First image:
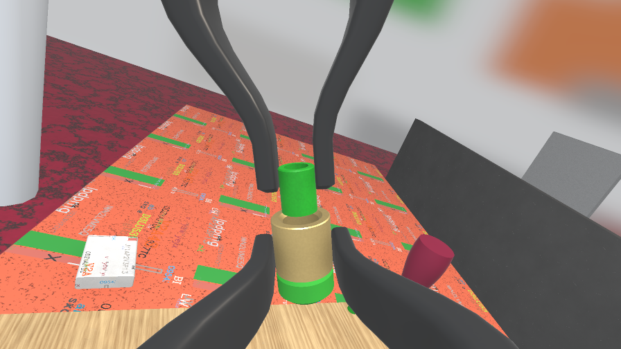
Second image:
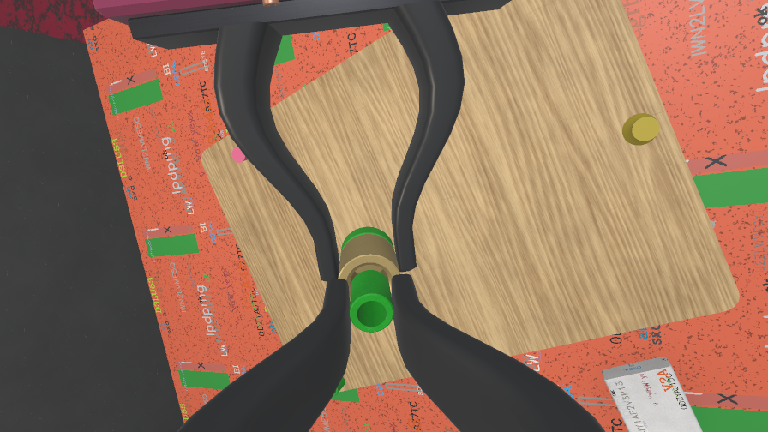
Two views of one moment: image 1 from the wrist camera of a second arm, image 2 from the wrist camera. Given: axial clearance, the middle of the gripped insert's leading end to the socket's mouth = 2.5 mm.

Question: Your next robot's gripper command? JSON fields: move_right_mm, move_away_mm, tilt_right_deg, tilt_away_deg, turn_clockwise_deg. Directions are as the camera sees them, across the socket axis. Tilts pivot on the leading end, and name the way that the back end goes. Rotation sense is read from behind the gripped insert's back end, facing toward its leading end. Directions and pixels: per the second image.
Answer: {"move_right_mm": -0.1, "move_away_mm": 0.0, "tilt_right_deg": 0, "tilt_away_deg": 0, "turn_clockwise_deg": 0}
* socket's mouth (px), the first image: (300, 215)
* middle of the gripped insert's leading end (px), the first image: (299, 209)
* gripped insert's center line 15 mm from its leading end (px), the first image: (296, 172)
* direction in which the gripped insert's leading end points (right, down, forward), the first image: [0.07, 0.96, 0.26]
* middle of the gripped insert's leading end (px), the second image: (370, 287)
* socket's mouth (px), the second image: (369, 284)
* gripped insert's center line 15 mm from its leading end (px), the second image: (371, 309)
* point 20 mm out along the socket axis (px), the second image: (371, 313)
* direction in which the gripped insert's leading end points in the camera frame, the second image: [-0.06, -0.29, 0.95]
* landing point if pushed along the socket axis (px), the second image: (369, 284)
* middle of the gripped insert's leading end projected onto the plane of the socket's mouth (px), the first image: (300, 215)
